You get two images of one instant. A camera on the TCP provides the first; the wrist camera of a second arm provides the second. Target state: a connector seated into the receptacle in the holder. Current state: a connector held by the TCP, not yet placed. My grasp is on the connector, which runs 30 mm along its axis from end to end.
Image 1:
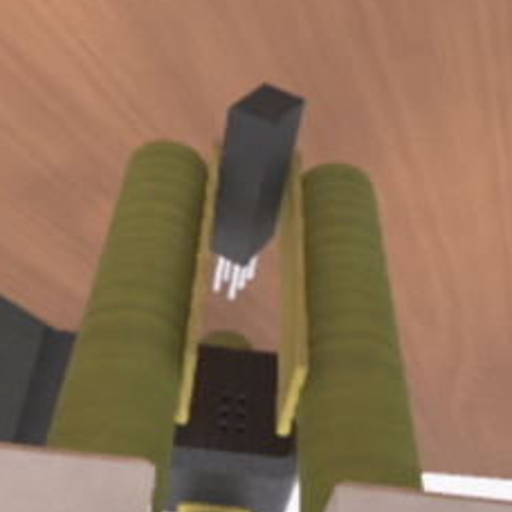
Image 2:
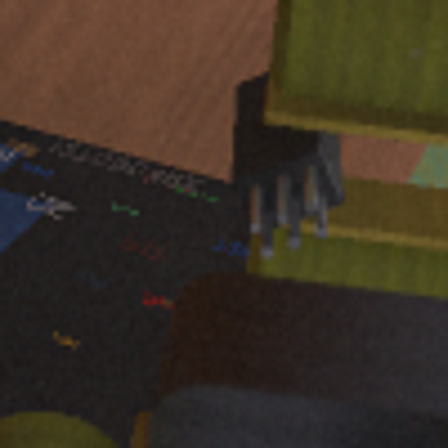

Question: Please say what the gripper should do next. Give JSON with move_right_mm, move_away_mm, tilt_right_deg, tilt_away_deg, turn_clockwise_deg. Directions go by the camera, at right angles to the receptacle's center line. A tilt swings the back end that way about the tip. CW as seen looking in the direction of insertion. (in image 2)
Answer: {"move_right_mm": 6.4, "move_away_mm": 3.7, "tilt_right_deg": 3, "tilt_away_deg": -1, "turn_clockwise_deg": -29}
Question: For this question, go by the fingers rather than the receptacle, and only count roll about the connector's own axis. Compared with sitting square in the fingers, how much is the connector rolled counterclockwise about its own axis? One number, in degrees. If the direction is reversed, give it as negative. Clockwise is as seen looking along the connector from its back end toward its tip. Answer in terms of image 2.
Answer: -29
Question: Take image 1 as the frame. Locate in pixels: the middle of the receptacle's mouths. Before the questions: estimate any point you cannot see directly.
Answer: [233, 413]
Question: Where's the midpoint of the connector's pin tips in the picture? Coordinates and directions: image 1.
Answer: [233, 281]
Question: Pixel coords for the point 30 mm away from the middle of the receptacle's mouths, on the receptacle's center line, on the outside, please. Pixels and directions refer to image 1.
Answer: [261, 281]
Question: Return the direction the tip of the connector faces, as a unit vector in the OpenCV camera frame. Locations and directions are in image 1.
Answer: [-0.15, 0.82, 0.55]
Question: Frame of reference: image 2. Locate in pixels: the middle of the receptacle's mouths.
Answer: [359, 419]
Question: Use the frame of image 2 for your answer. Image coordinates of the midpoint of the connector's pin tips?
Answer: [289, 230]
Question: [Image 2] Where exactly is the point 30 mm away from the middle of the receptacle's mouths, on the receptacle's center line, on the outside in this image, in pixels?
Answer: [361, 229]
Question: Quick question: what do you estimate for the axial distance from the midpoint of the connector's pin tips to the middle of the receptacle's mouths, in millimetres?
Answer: 22.1 mm
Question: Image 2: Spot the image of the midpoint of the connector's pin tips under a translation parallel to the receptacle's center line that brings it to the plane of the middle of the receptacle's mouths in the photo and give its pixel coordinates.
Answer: [275, 373]
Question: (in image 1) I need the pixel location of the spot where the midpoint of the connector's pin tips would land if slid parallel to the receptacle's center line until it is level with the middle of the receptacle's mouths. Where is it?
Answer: [216, 374]
